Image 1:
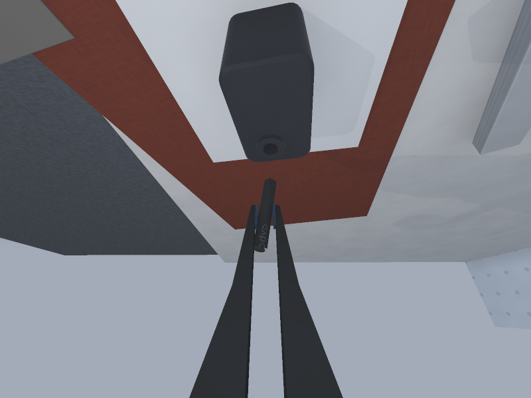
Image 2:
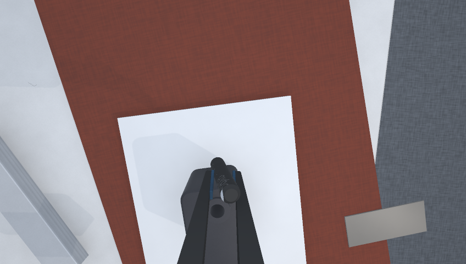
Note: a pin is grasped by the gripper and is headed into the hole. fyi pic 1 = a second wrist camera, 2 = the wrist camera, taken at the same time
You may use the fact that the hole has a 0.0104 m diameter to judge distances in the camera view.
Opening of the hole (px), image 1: [270, 149]
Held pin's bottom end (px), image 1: [270, 180]
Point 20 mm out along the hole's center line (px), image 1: [271, 174]
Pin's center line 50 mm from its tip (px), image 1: [260, 242]
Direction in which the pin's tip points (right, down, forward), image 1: [0.14, -0.87, 0.48]
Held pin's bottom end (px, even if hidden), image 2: [217, 163]
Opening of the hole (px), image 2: [217, 211]
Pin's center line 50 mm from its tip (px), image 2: [229, 190]
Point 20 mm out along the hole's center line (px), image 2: [216, 225]
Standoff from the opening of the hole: 1 mm
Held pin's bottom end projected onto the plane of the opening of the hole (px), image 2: [217, 163]
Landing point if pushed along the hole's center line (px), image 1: [270, 180]
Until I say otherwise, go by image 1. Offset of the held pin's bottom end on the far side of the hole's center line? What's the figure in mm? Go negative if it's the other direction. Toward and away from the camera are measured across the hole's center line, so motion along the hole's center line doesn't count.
35
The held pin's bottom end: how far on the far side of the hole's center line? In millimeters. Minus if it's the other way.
35
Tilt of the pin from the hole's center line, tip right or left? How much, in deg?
Right, 8.5°
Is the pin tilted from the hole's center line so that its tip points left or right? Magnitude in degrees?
Right, 8.5°
